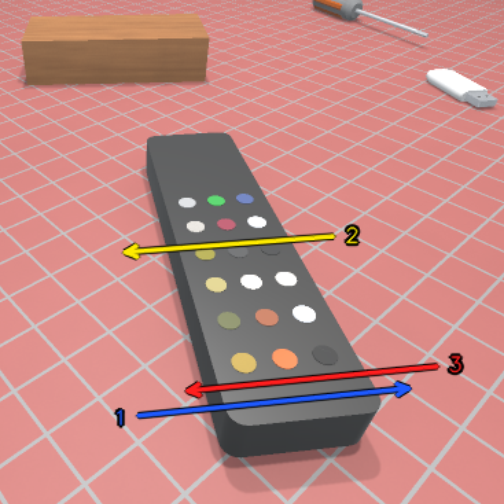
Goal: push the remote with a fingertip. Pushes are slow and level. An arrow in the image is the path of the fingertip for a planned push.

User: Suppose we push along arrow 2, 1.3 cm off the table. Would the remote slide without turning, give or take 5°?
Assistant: No.
